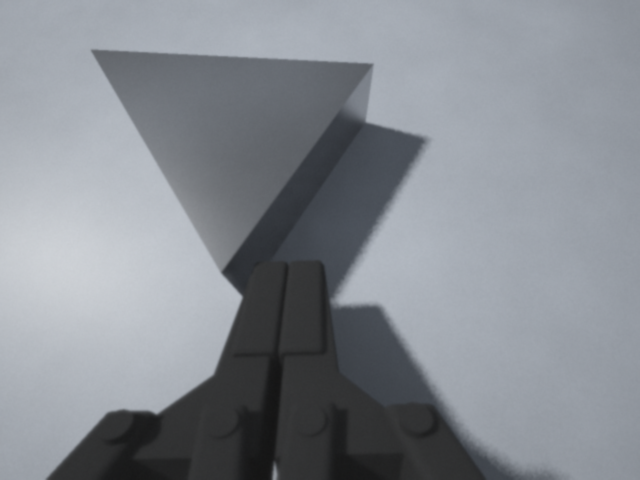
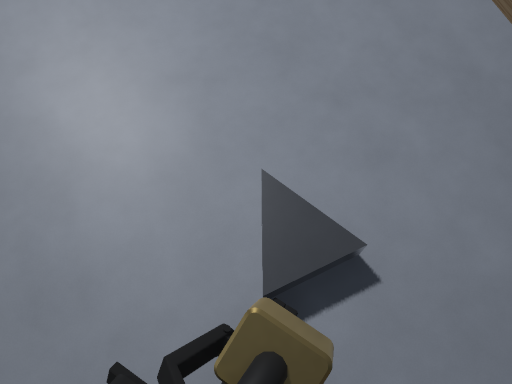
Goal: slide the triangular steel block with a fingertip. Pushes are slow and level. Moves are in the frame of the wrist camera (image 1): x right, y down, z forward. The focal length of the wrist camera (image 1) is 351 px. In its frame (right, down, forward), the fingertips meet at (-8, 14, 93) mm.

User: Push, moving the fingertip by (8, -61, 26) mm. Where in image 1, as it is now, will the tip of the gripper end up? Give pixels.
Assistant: (320, 103)

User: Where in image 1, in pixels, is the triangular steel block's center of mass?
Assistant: (237, 143)

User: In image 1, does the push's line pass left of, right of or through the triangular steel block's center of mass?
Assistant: Right of it

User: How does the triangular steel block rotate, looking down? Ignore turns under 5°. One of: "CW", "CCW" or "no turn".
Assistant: CCW
